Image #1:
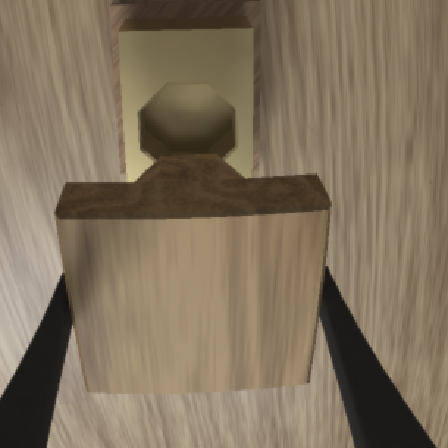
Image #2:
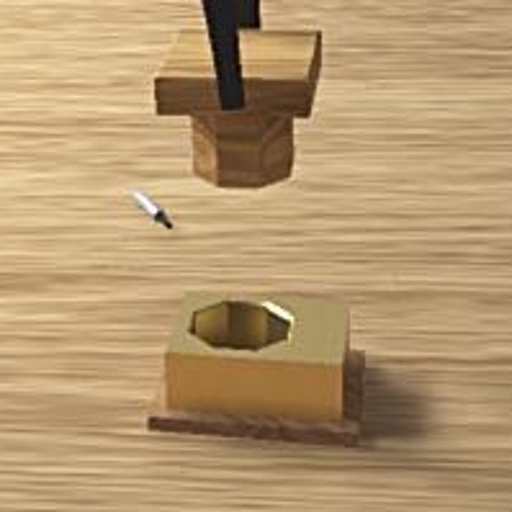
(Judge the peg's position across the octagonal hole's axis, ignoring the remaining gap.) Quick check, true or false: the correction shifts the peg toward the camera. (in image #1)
False

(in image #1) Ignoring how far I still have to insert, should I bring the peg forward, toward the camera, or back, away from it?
I should bring it back.

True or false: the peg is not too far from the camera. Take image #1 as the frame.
True
